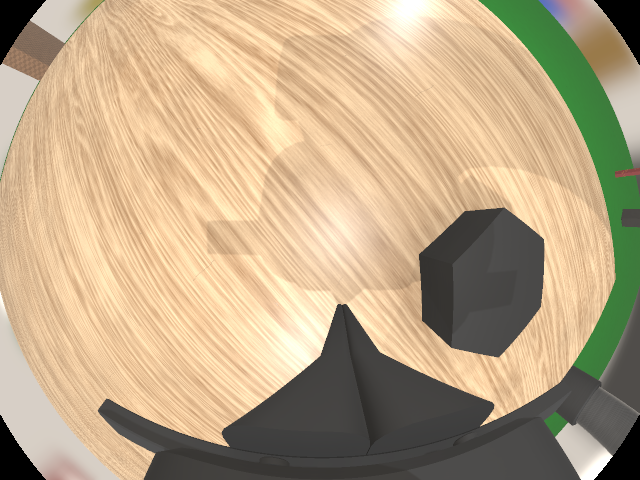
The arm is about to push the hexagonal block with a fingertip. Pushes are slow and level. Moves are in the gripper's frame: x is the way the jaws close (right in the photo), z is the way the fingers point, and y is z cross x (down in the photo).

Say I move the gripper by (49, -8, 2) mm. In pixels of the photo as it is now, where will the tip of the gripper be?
(442, 288)

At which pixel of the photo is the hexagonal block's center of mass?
(486, 282)

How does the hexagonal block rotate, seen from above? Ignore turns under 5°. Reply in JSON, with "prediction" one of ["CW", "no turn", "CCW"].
{"prediction": "no turn"}
